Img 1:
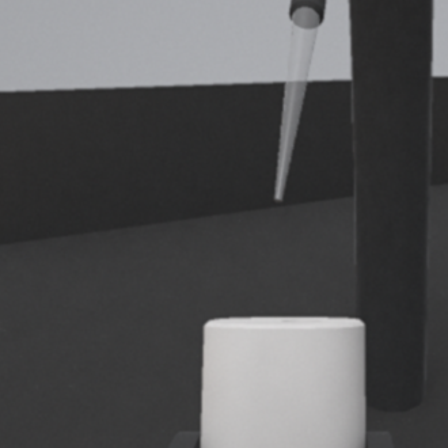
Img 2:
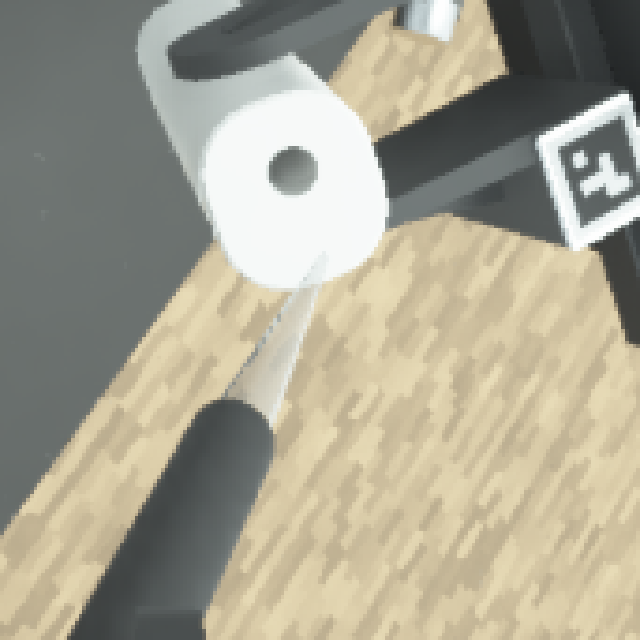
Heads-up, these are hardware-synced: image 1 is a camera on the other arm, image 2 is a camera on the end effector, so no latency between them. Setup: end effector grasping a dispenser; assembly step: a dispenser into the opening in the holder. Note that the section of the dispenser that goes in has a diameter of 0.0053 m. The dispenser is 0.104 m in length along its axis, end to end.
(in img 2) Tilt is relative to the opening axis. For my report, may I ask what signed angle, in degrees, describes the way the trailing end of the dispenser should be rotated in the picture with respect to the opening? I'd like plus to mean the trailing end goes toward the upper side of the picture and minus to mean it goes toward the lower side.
+2°
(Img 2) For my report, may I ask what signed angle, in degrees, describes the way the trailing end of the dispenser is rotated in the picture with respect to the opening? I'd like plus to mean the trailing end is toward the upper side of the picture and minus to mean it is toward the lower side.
-2°
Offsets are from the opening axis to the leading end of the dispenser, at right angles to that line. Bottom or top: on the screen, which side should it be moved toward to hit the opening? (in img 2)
top
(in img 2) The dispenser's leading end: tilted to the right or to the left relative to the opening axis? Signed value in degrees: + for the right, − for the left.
22
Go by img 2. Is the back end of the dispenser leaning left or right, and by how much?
Left, 22°
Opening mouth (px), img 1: (301, 320)
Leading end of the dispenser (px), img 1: (277, 200)
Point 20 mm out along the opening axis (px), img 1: (302, 191)
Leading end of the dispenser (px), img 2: (324, 256)
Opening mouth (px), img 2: (293, 171)
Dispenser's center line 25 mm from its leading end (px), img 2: (277, 349)
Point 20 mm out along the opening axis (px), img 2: (329, 220)
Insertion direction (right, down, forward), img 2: [-0.10, -0.13, 0.99]
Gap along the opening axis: 18.8 mm
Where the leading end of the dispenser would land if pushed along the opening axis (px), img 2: (291, 206)
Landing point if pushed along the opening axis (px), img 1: (276, 320)
